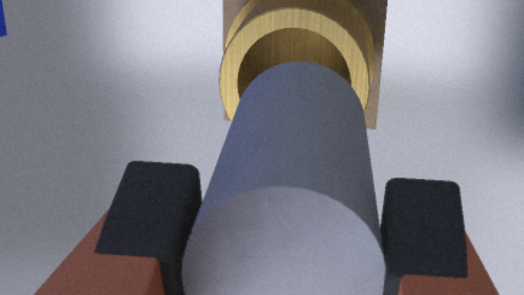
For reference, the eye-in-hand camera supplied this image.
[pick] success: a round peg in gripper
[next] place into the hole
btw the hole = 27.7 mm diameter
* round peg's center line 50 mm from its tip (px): [288, 238]
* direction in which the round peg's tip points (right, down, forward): [0.02, -0.47, 0.88]
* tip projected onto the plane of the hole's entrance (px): [307, 86]
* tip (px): [300, 126]
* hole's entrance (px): [294, 86]
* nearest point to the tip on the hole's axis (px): [284, 126]
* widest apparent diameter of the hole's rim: 115 px
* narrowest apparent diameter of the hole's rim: 111 px

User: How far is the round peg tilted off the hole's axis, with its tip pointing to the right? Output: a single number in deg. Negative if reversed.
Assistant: -1

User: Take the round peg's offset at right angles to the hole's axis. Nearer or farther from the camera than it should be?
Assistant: nearer
